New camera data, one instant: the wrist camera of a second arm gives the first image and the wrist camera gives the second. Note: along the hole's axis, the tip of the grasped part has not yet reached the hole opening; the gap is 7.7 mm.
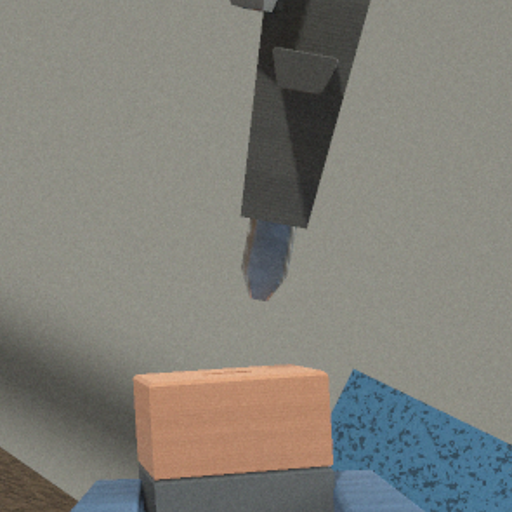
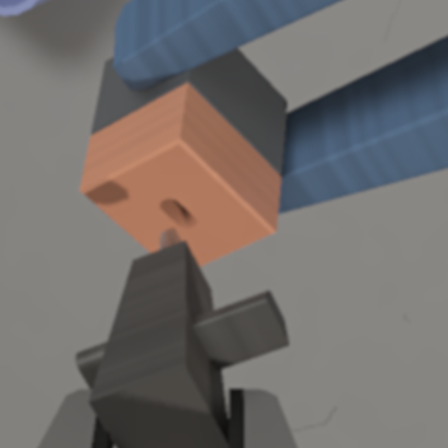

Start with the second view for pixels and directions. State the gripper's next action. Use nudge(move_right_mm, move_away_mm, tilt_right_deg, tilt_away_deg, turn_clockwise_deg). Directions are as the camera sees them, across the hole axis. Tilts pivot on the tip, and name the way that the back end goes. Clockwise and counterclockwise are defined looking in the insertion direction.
nudge(0.0, 4.8, -2, 18, -13)
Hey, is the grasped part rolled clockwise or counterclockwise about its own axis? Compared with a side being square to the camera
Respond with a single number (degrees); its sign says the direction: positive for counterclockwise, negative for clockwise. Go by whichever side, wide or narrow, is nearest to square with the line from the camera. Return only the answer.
28
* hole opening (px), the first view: (225, 372)
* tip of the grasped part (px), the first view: (258, 299)
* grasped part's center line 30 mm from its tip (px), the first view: (315, 7)
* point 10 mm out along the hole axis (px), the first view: (220, 279)
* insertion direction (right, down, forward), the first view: [0.06, 1.00, 0.03]
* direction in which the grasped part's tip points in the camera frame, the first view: [-0.17, 0.96, 0.24]
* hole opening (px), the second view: (178, 213)
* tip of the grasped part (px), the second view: (175, 234)
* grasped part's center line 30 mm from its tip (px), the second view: (164, 389)
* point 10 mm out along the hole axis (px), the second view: (169, 277)
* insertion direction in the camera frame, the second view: [0.09, -0.80, 0.60]
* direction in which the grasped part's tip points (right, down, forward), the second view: [0.02, -0.58, 0.81]
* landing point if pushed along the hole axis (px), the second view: (182, 186)
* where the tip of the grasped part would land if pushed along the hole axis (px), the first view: (262, 372)
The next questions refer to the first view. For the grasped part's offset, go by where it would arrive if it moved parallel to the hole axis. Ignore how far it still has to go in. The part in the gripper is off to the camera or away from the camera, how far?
To the camera, 2.6 mm.
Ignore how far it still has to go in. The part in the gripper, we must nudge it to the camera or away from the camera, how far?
Away from the camera, 2.6 mm.
